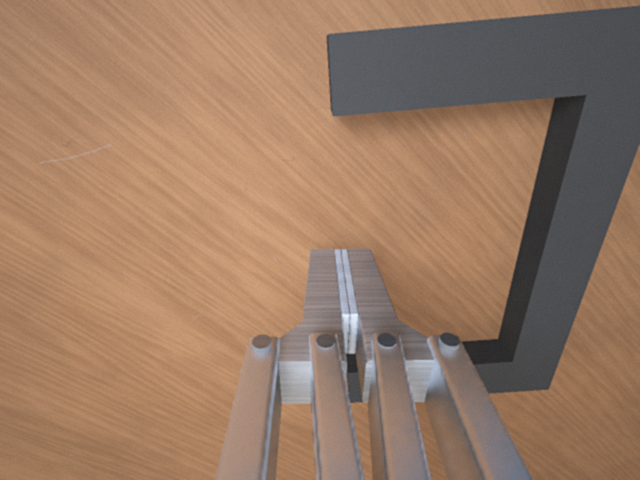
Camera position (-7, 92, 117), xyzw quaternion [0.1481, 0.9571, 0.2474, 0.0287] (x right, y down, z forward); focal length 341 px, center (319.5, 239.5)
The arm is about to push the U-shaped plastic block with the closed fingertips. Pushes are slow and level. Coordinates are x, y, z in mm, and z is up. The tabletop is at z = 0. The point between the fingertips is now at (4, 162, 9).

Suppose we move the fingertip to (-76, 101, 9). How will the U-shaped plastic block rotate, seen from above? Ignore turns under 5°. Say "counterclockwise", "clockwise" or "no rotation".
clockwise
